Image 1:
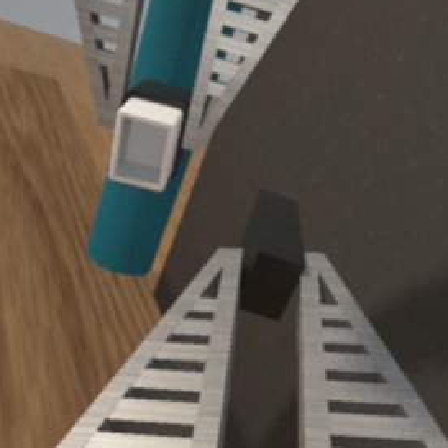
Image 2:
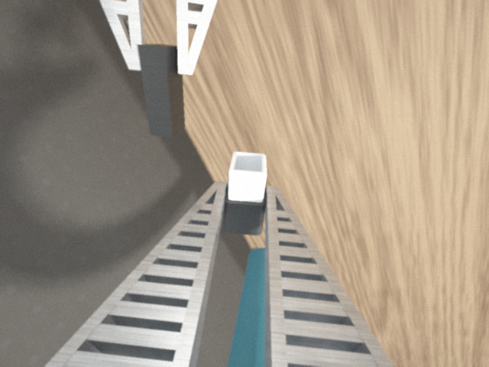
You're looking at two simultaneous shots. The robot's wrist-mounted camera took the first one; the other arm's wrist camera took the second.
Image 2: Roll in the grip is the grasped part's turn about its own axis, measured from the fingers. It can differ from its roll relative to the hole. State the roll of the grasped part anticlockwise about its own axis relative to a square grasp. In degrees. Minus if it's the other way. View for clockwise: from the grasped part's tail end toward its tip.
-18.6
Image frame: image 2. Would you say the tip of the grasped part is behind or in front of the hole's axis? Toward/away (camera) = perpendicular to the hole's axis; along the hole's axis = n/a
Behind
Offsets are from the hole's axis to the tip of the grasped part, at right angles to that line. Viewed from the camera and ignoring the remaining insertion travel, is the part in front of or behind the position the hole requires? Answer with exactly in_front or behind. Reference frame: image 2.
behind
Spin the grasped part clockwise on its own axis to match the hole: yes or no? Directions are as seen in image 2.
No
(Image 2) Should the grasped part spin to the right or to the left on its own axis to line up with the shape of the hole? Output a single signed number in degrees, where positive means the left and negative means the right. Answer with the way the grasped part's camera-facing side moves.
-4.7
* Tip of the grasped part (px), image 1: [268, 219]
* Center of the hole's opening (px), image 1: [141, 152]
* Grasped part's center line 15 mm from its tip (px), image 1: [269, 252]
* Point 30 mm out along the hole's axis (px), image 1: [105, 208]
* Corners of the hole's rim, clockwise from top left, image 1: [123, 116], [169, 128], [157, 186], [114, 175]
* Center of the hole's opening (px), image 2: [248, 161]
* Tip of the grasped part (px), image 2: [168, 130]
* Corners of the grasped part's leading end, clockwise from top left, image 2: [150, 134], [164, 124], [185, 126], [172, 137]
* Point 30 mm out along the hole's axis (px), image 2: [256, 73]
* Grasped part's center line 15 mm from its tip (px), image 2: [164, 88]
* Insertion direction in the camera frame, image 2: [-0.06, 0.84, 0.53]
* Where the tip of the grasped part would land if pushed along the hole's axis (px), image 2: [170, 150]
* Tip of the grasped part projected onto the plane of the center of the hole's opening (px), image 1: [268, 204]
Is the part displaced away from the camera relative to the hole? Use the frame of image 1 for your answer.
Yes
